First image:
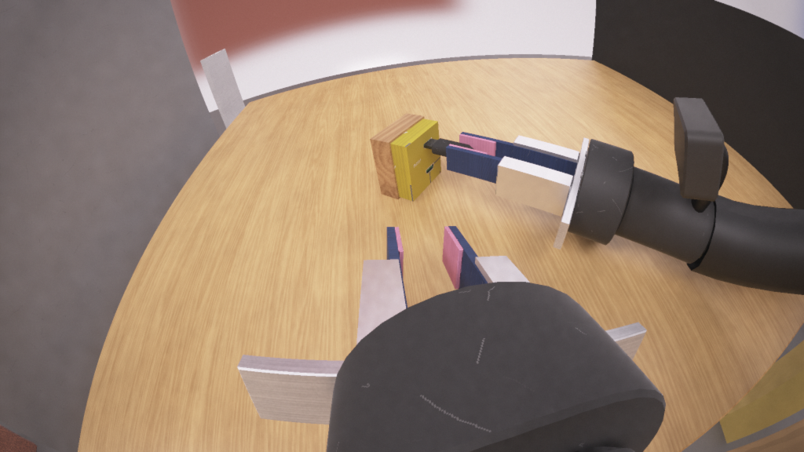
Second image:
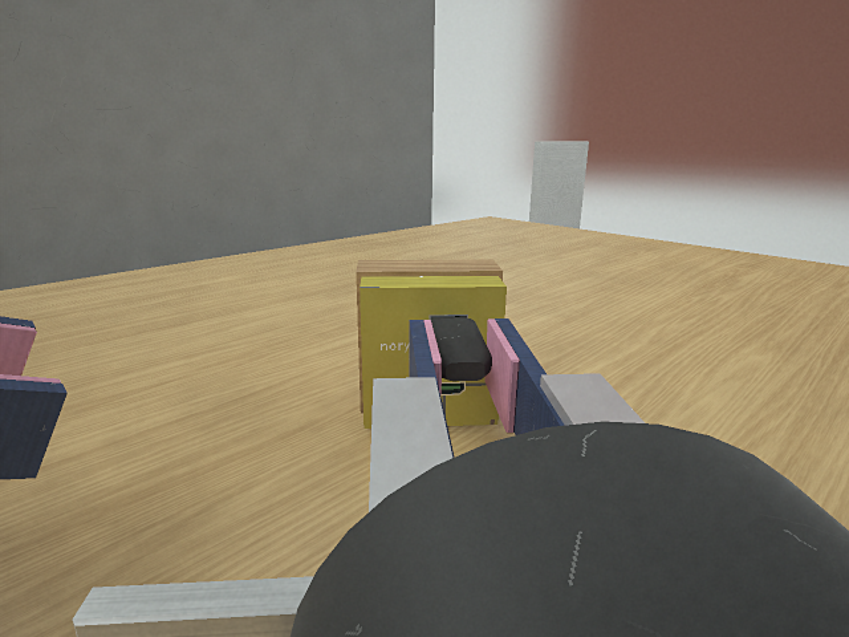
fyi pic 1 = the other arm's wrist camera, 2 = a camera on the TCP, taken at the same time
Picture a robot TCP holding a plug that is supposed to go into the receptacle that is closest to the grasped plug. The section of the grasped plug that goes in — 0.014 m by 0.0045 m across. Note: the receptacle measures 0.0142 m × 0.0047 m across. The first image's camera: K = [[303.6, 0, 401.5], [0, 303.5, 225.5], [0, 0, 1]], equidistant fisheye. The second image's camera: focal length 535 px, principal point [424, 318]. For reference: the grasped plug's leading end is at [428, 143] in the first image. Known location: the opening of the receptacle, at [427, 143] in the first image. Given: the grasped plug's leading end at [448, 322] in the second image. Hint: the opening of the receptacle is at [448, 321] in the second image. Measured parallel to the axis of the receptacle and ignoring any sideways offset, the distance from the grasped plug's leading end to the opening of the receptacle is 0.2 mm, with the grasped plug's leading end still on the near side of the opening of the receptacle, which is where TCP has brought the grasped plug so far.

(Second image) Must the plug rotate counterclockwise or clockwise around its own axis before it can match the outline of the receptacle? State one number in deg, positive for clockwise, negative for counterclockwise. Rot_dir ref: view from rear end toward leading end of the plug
0
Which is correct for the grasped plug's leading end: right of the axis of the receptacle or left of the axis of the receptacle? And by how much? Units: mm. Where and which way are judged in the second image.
0.0 mm
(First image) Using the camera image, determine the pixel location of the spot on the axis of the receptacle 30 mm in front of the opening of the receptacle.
[456, 150]
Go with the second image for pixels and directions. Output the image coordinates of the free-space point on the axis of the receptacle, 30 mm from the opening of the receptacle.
[459, 351]
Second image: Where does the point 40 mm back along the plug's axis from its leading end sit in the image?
[463, 365]
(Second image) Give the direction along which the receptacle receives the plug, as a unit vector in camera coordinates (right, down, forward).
[-0.08, -0.33, 0.94]
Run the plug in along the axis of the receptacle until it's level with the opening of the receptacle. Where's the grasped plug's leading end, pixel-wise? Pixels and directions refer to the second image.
[448, 322]
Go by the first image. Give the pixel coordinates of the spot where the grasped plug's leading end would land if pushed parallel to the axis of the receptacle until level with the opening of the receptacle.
[427, 143]
